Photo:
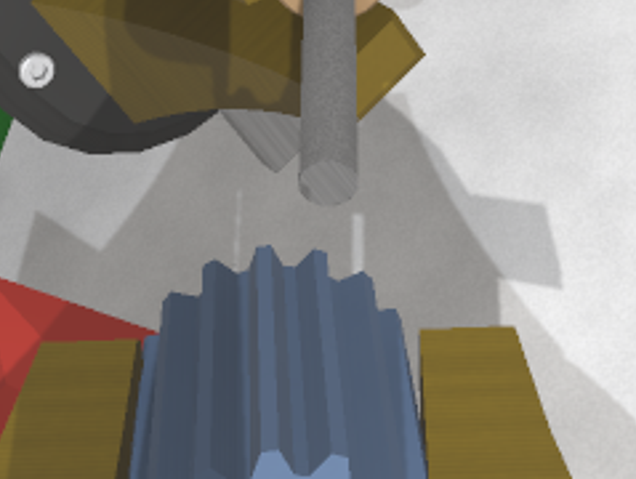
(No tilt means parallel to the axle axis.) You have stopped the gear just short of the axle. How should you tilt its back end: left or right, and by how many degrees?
Left, 3.0°

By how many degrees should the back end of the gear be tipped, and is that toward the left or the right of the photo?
3.0°, toward the left.

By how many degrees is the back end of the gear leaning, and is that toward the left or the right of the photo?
3.0°, toward the right.

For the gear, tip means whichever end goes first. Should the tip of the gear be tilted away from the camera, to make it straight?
No

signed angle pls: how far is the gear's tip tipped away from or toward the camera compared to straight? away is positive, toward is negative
+15.0°

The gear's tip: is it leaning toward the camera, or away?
away

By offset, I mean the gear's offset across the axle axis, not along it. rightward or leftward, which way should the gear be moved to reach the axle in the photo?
rightward

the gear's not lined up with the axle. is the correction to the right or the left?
to the right
